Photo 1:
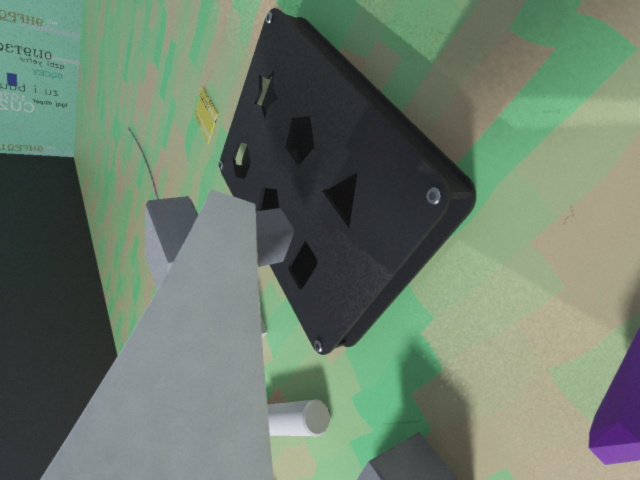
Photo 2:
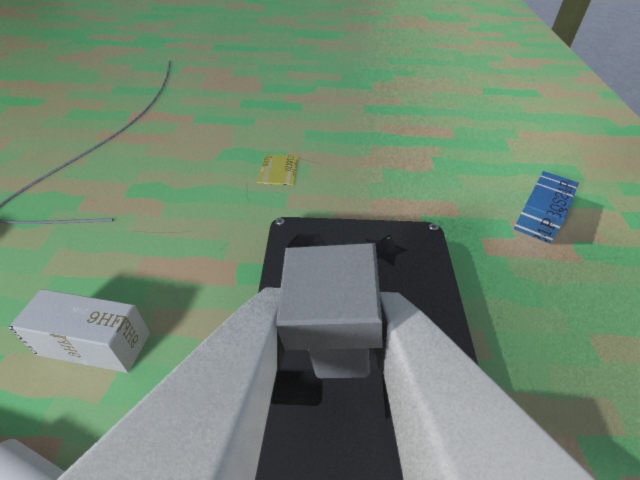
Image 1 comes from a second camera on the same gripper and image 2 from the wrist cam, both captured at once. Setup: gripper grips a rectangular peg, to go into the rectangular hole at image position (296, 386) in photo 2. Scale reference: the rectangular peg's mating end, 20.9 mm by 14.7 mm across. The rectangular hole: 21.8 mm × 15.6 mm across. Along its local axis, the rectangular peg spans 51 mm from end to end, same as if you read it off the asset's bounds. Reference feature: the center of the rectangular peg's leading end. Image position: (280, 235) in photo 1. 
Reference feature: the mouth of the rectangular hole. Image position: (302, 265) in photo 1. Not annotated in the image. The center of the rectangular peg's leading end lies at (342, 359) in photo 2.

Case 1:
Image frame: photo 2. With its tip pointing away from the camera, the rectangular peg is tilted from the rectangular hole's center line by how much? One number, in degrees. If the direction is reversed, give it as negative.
1

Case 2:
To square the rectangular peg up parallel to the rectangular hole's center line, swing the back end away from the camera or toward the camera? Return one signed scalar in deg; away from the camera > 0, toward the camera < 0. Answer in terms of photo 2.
1

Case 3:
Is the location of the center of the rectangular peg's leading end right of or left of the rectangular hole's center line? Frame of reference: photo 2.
right

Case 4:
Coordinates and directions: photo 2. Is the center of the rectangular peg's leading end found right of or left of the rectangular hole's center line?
right

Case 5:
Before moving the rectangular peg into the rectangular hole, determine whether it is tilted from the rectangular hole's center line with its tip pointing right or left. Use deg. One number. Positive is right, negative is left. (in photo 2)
8

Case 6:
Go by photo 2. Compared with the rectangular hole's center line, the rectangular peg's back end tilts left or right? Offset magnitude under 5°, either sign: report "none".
left

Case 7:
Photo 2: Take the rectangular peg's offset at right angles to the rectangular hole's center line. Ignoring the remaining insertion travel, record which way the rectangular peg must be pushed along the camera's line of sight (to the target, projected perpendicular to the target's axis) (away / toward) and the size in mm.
Toward, 3 mm

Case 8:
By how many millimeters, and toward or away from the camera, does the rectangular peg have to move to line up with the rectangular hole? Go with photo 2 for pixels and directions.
3 mm toward the camera.
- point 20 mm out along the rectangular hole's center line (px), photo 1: (265, 269)
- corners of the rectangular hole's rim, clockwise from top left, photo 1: (303, 237), (319, 262), (300, 291), (286, 267)
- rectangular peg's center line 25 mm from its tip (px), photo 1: (224, 245)
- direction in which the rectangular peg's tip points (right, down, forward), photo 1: [0.82, -0.17, 0.54]
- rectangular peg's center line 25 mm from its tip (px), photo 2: (336, 325)
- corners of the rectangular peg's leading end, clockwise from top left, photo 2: (316, 343), (368, 341), (370, 377), (314, 378)
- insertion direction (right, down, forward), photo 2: [-0.01, 0.70, 0.71]
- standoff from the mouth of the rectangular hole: 18 mm
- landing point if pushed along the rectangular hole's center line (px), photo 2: (339, 380)
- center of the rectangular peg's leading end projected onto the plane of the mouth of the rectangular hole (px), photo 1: (314, 233)
